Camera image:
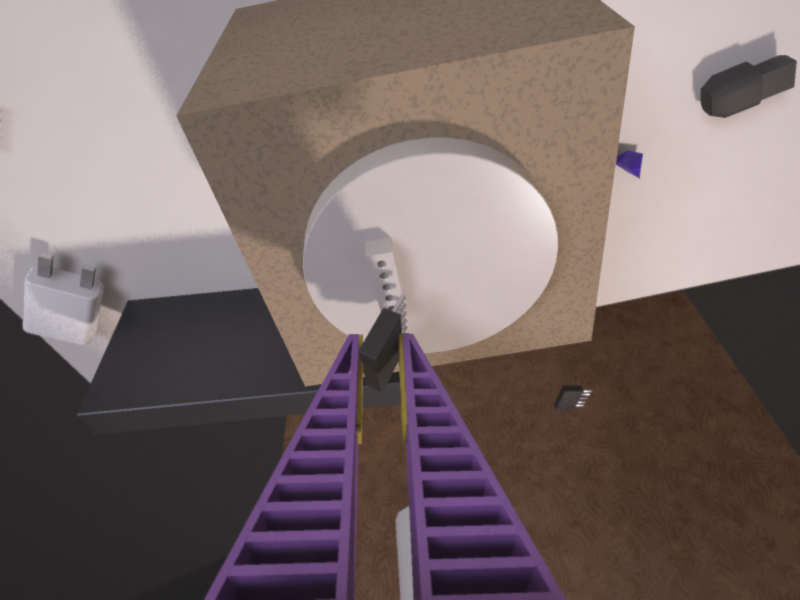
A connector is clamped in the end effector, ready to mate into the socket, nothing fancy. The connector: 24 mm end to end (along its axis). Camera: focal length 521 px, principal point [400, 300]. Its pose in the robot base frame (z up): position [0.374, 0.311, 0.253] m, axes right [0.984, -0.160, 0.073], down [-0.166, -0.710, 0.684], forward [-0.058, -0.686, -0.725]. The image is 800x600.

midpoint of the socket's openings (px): [387, 287]
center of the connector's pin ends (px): [404, 312]
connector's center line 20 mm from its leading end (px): [377, 361]
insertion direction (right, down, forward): [-0.07, -0.68, 0.73]
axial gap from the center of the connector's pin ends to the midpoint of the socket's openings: 4.4 mm
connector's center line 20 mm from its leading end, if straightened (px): [409, 357]
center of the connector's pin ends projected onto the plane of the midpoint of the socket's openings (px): [403, 303]
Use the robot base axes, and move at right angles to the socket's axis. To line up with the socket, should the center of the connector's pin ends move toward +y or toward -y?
+y
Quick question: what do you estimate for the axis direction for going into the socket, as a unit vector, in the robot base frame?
[0.00, 0.00, -1.00]
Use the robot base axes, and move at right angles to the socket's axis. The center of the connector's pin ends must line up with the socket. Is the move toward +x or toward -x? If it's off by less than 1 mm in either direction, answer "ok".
-x
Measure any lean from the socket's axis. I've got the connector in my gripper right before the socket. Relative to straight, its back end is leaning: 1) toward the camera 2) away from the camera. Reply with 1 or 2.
2
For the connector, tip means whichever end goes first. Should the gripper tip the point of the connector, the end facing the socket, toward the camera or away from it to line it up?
Away from it
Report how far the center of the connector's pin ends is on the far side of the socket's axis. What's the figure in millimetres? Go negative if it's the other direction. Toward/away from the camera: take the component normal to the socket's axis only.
7.7
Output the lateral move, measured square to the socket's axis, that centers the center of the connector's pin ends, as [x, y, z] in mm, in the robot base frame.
[-4.2, 8.1, 0.0]
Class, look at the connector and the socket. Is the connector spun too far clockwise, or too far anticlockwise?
clockwise
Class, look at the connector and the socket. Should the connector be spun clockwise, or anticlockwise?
anticlockwise
